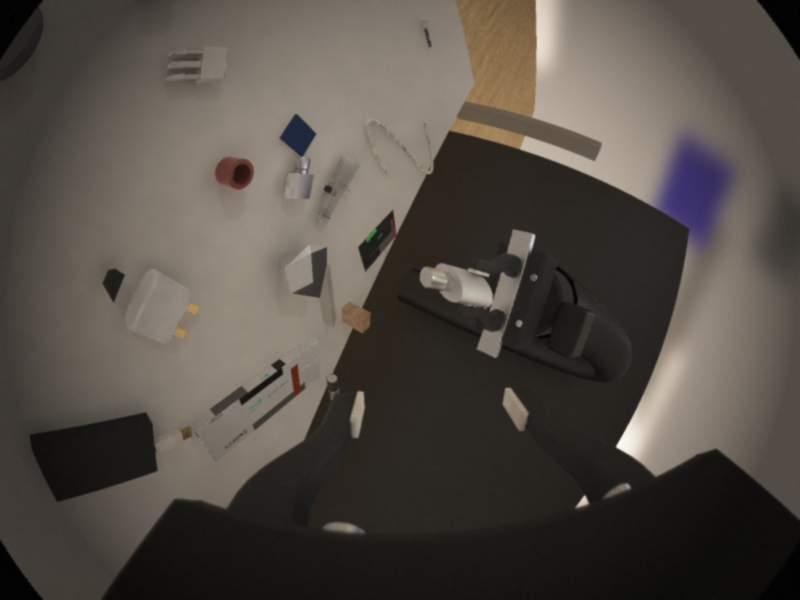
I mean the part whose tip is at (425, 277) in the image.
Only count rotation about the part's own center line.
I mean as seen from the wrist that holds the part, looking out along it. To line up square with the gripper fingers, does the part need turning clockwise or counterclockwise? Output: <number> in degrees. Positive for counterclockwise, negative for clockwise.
-20

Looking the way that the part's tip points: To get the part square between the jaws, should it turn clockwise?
yes

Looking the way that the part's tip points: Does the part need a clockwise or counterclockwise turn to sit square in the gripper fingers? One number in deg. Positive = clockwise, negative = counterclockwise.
20
